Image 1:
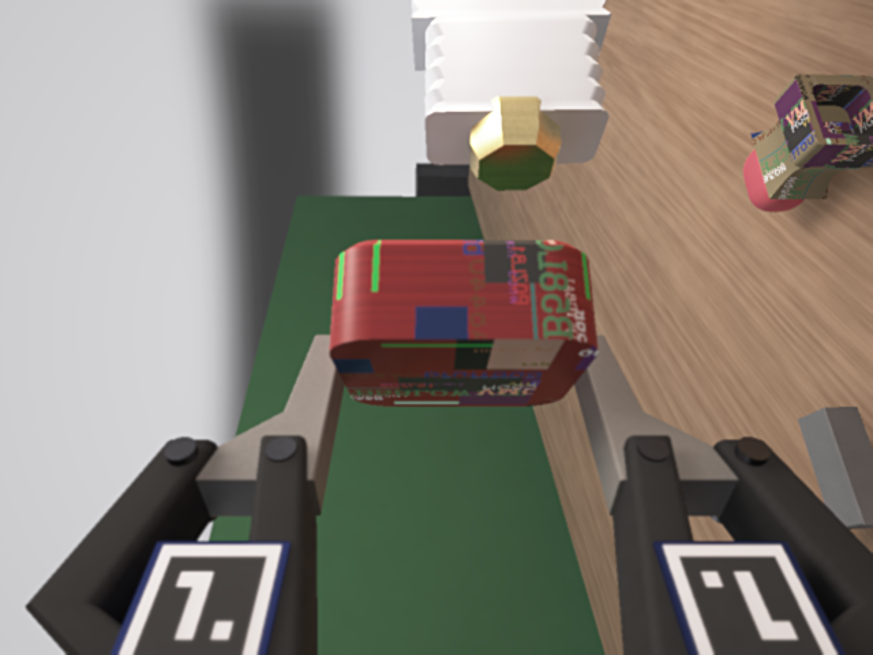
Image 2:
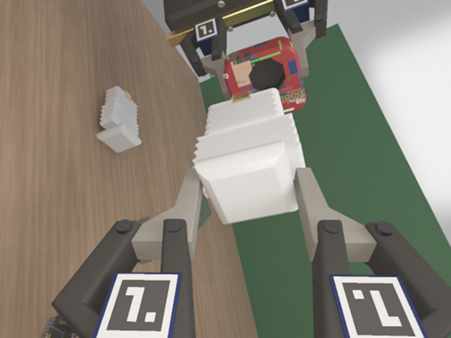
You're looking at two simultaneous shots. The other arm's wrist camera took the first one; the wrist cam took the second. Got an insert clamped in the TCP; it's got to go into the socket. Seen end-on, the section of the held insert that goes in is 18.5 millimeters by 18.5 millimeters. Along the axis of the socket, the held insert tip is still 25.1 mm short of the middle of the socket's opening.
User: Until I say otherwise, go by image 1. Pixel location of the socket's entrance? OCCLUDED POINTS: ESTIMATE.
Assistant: (445, 273)

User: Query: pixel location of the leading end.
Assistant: (515, 169)

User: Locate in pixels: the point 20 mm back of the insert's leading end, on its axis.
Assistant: (510, 94)

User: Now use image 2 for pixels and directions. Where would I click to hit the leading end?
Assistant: (245, 104)

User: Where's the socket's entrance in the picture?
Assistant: (267, 76)

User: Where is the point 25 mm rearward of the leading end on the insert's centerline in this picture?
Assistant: (246, 128)

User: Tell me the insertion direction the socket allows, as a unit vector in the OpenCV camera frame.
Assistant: [0.03, -0.63, 0.78]

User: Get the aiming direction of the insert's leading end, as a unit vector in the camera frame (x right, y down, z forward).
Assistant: [0.03, -0.63, 0.78]

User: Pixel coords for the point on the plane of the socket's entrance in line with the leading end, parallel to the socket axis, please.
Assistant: (244, 85)

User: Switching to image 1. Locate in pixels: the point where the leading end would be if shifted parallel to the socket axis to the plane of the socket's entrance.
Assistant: (521, 276)

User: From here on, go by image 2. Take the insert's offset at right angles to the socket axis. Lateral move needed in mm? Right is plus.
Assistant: 14 mm

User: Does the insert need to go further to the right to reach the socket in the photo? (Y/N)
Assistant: Y

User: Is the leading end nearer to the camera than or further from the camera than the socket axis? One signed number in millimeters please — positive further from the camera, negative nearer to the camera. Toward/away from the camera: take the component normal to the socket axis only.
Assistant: 3

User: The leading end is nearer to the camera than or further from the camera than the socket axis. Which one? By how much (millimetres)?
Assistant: 3 mm further

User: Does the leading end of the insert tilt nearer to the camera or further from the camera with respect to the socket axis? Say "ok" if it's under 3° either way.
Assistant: ok
